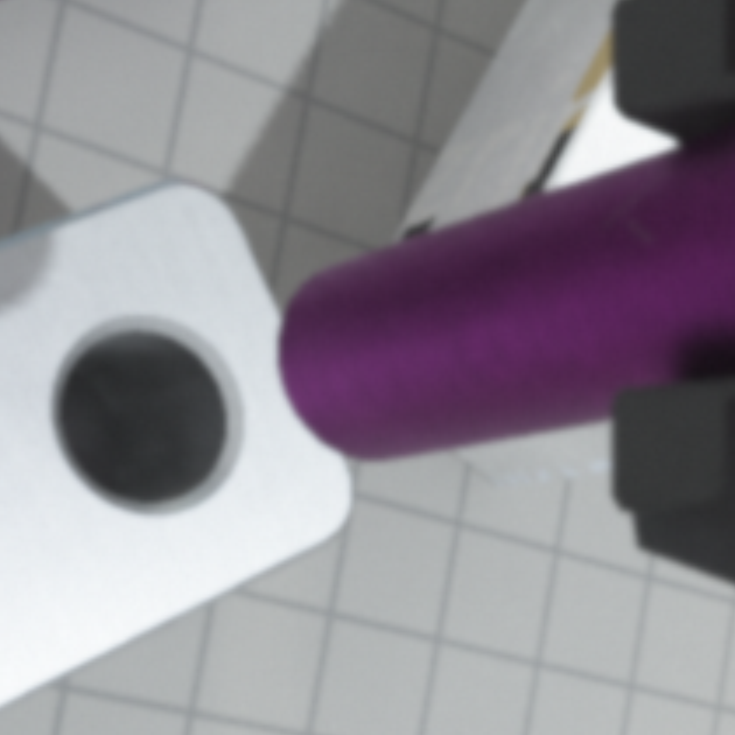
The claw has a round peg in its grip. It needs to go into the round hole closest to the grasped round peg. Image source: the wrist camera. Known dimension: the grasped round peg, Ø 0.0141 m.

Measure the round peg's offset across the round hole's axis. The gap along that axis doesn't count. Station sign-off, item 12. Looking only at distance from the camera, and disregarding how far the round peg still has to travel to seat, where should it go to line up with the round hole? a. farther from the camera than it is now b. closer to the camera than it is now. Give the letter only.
b

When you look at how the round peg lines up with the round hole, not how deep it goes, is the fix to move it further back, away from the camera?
No

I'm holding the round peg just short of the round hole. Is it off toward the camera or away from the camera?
It's off away from the camera.
